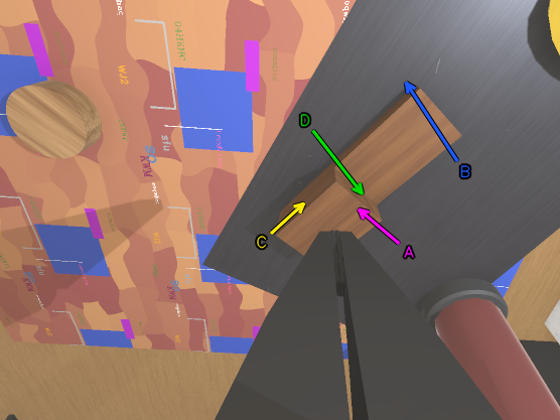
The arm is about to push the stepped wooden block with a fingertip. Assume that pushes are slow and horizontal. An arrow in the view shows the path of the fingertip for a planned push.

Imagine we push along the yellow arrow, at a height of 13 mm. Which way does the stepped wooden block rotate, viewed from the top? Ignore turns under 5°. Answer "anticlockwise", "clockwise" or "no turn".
clockwise
